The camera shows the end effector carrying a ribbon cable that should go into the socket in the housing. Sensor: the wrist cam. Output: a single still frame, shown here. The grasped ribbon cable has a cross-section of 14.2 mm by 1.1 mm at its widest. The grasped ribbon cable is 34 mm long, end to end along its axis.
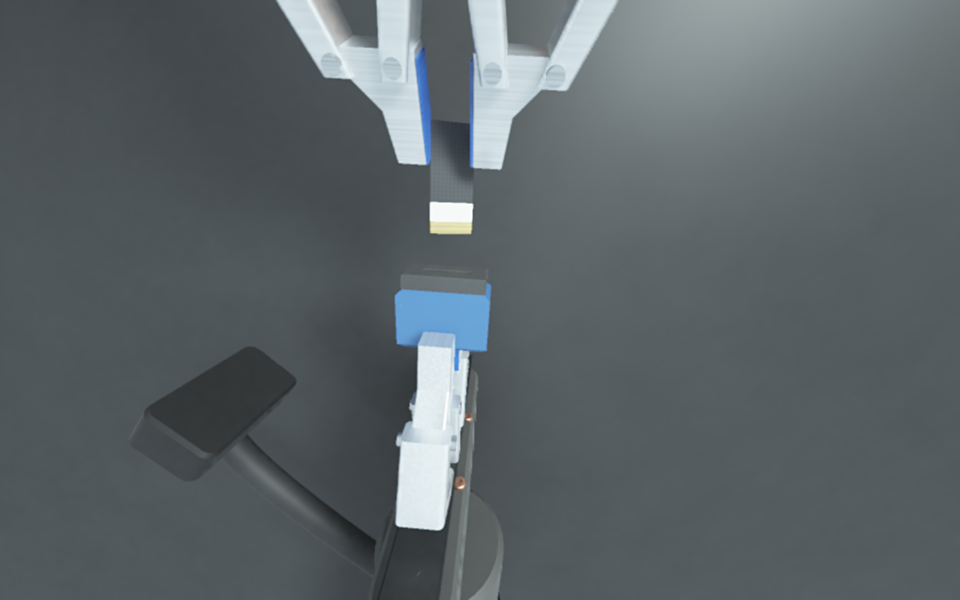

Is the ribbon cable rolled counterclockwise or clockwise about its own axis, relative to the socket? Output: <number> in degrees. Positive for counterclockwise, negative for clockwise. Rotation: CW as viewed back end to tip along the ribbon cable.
19.0
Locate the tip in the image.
[450, 233]
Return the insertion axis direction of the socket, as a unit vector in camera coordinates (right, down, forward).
[-0.06, 0.93, 0.37]
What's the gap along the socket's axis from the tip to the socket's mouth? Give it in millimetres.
11 mm
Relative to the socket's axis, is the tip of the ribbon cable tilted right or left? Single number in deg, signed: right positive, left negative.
0.0
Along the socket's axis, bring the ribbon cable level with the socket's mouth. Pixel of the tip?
[450, 263]
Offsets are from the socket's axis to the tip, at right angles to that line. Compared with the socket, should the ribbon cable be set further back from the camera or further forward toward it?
Further forward
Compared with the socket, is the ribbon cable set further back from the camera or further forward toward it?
Further back
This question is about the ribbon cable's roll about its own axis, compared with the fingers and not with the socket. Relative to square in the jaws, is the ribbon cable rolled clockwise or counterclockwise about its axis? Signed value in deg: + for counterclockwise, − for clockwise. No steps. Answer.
19.0
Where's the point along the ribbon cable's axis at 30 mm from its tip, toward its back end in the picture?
[453, 136]
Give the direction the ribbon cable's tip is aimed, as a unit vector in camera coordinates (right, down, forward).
[-0.06, 0.93, 0.37]
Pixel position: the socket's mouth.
[446, 271]
